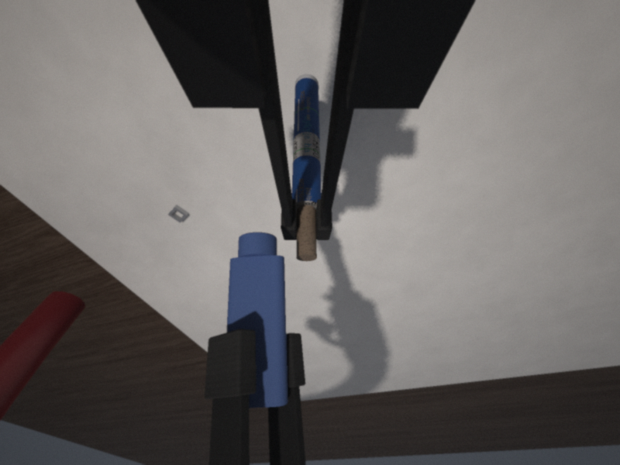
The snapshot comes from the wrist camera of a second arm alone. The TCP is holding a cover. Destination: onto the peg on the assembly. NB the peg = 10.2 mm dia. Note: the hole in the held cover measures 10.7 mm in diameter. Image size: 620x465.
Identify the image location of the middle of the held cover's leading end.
(257, 238)
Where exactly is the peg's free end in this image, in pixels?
(306, 257)
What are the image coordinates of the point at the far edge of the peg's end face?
(305, 261)
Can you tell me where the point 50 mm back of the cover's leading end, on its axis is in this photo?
(256, 378)
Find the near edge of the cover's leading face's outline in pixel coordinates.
(256, 231)
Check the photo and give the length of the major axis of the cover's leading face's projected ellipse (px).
38 px
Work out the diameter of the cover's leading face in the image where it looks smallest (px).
12 px
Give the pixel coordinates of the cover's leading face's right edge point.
(276, 237)
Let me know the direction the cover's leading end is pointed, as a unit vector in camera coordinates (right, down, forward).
[-0.06, -0.94, 0.34]
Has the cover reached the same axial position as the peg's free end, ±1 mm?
Yes
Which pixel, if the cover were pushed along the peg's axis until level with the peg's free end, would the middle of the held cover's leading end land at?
(258, 236)
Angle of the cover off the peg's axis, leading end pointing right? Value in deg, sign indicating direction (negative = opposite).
-3.5
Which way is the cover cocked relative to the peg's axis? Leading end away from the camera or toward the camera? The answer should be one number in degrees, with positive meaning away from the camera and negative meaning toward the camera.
-5.4
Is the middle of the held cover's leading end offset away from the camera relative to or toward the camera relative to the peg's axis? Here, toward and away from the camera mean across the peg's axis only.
Toward
